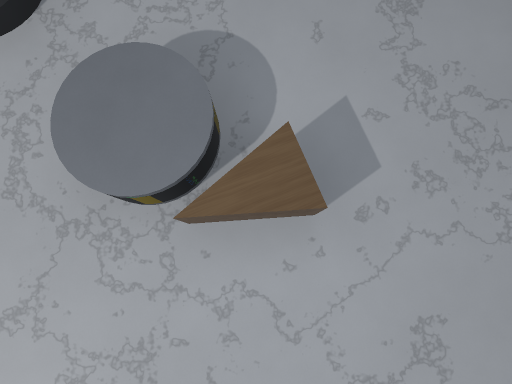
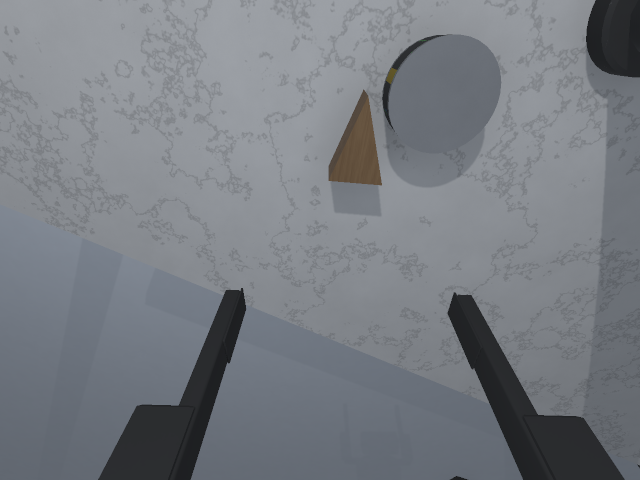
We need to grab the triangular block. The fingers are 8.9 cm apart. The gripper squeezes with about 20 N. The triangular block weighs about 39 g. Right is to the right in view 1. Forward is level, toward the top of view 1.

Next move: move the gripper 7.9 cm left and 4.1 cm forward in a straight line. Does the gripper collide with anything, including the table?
No.
